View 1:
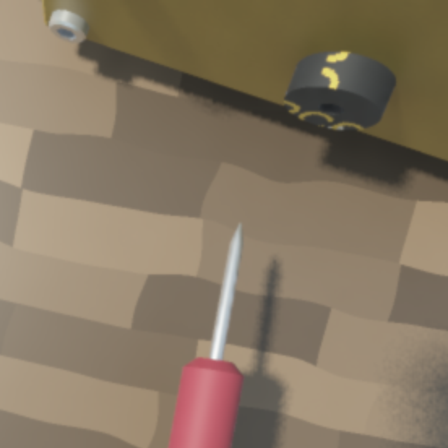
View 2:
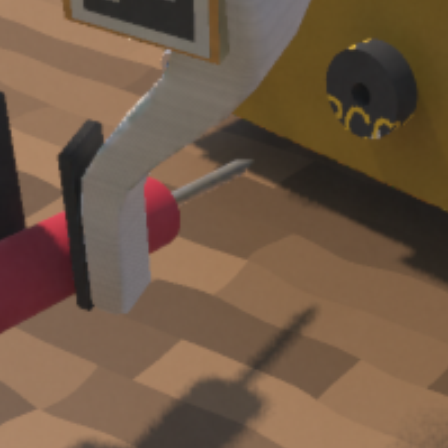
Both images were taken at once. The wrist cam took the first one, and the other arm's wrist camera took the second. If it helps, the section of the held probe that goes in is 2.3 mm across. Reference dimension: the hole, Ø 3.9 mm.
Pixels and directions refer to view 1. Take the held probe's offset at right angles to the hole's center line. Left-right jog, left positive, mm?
-6.6 mm
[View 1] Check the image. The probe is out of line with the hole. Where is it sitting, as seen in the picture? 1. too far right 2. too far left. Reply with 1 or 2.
2
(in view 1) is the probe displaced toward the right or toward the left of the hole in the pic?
toward the left
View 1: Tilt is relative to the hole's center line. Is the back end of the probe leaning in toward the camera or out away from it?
toward
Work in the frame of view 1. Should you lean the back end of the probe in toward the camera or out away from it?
away
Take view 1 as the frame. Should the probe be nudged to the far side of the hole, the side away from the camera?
No
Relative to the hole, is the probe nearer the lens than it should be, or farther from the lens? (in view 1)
Farther
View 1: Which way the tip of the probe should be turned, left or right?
It should be turned to the right.
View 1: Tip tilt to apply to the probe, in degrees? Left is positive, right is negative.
-11°
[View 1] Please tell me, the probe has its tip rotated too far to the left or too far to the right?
Too far to the left.
